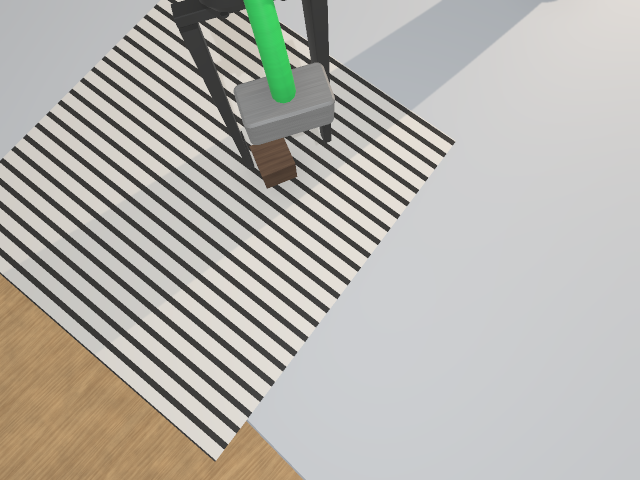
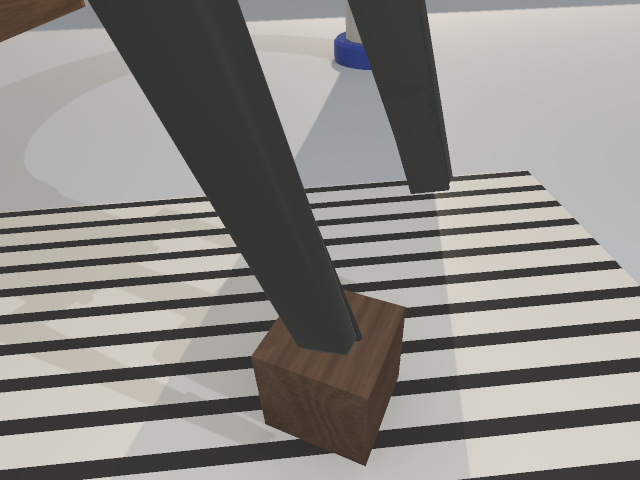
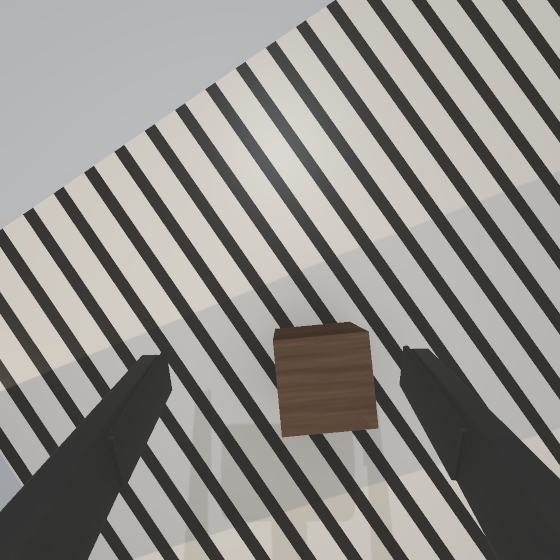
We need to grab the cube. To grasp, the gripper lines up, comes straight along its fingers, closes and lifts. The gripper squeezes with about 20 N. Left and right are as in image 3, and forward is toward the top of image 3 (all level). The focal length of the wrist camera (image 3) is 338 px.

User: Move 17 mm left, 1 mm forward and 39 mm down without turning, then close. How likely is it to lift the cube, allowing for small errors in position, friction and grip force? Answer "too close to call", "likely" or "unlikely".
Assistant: unlikely

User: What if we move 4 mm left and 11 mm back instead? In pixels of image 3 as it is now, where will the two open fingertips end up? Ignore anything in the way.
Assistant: (155, 412) and (387, 407)

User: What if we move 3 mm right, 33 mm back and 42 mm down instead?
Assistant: (213, 427) and (372, 424)
